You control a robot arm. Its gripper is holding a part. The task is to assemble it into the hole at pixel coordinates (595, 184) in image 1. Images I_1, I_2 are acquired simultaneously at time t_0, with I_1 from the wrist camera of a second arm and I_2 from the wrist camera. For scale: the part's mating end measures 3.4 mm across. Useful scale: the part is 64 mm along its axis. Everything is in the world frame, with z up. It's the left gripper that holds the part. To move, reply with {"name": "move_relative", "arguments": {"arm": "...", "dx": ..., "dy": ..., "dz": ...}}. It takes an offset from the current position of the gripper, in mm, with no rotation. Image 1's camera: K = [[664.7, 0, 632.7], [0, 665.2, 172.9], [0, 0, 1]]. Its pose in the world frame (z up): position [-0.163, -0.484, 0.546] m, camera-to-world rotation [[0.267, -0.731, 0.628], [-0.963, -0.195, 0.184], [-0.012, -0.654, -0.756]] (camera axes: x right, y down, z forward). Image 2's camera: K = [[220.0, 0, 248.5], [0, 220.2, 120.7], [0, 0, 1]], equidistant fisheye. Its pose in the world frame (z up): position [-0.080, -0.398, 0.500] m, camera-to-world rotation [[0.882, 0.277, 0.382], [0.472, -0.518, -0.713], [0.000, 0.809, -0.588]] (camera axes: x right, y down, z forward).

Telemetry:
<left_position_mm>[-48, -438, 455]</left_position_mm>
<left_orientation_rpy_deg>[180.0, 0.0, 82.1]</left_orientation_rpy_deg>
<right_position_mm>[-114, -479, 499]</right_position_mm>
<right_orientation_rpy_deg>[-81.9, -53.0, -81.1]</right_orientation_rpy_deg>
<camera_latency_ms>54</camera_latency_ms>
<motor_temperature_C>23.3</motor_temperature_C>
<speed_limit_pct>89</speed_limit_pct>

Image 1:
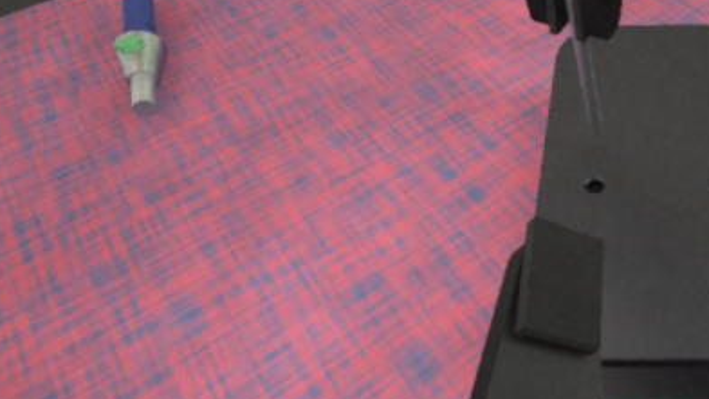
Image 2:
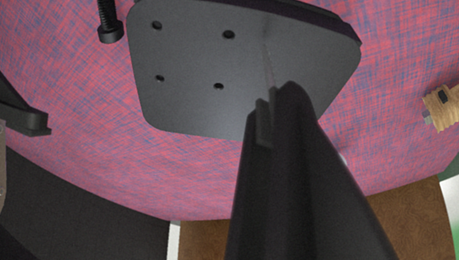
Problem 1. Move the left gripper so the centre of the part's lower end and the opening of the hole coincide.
{"name": "move_relative", "arguments": {"arm": "left", "dx": -15, "dy": -4, "dz": -1}}

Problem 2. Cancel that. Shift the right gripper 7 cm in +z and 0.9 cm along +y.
{"name": "move_relative", "arguments": {"arm": "right", "dx": 0, "dy": 9, "dz": 70}}
